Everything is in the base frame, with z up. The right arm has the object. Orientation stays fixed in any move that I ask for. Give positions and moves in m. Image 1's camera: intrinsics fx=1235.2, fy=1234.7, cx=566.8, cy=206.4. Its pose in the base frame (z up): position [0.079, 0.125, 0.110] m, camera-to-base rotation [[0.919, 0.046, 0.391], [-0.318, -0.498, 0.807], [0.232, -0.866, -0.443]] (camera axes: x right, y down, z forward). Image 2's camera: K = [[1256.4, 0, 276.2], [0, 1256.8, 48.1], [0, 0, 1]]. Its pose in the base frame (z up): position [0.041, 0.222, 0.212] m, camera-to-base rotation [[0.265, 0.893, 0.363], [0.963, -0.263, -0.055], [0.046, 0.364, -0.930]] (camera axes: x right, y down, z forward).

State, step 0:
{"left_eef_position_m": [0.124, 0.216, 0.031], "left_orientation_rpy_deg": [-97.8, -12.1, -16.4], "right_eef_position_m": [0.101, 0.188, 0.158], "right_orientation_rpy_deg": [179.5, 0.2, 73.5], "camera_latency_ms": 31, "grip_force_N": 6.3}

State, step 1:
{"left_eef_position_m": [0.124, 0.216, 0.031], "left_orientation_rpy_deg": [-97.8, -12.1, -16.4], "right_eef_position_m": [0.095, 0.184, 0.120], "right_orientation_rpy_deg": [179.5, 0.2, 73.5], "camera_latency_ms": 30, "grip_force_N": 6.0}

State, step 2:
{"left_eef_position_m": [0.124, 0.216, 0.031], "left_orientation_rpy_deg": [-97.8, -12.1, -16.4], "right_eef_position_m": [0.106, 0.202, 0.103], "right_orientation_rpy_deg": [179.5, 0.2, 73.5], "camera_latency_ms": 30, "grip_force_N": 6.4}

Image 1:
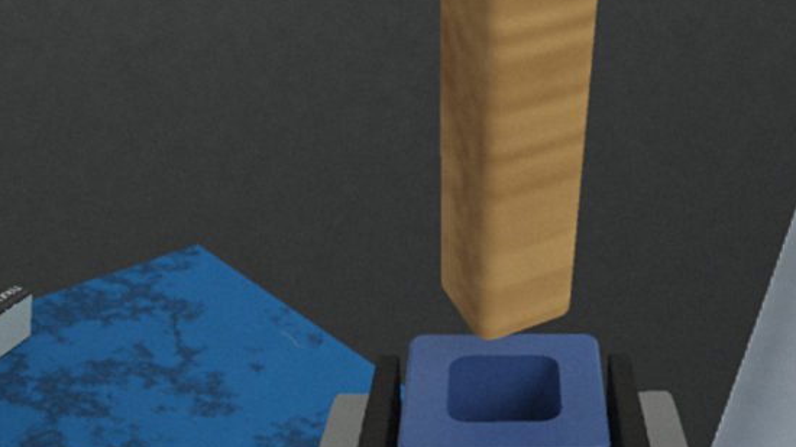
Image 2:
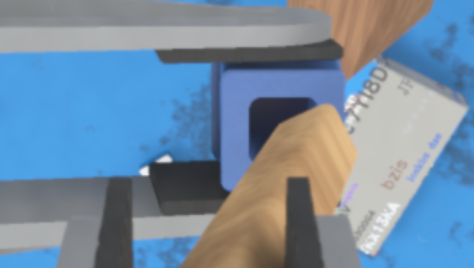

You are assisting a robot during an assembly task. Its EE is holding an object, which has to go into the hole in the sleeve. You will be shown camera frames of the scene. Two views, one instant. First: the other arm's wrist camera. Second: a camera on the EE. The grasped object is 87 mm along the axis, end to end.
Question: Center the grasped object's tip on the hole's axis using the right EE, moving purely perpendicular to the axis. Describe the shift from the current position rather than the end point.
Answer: [-0.001, -0.004, 0.000]
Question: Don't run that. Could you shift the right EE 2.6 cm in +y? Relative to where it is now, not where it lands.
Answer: [0.000, 0.026, 0.000]
